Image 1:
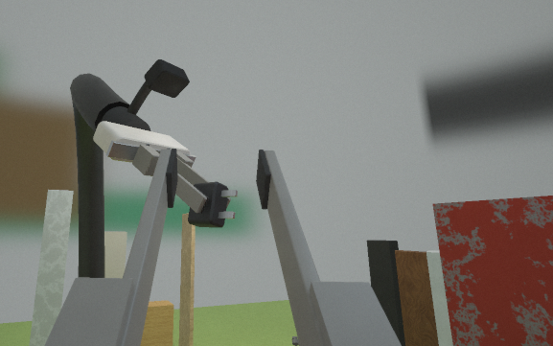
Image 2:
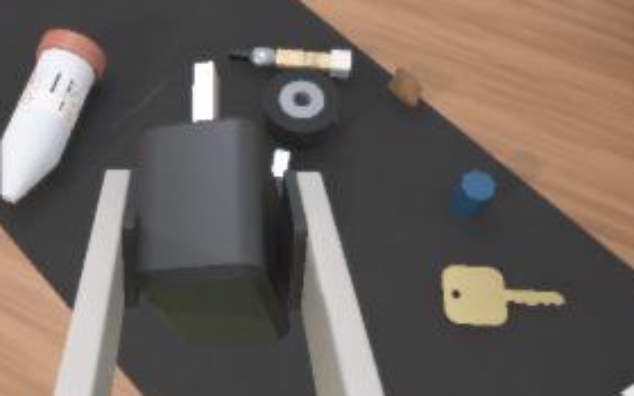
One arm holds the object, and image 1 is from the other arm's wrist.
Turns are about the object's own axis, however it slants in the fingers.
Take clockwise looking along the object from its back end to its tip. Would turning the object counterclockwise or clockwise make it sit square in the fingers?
clockwise
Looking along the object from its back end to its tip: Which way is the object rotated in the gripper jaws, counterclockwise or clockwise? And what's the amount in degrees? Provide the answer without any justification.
13 degrees counterclockwise
